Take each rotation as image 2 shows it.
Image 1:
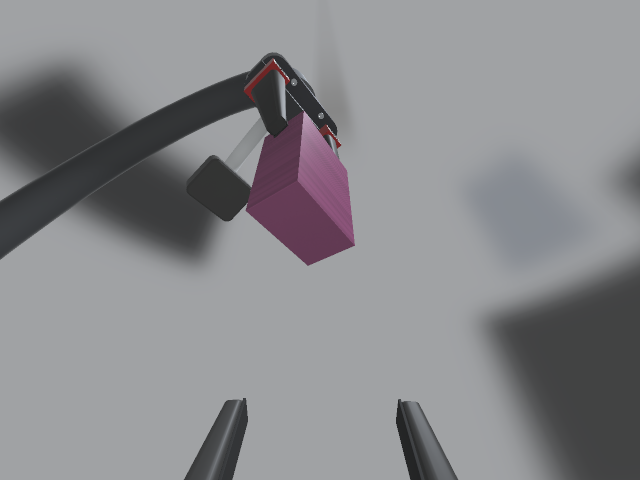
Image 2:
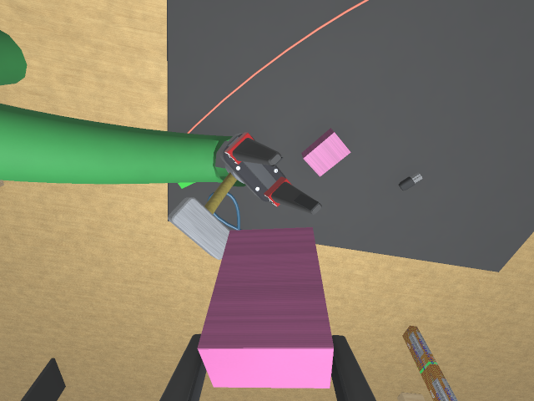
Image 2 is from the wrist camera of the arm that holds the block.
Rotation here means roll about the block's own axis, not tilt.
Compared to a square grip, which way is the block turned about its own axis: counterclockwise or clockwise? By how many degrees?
Counterclockwise, 5°
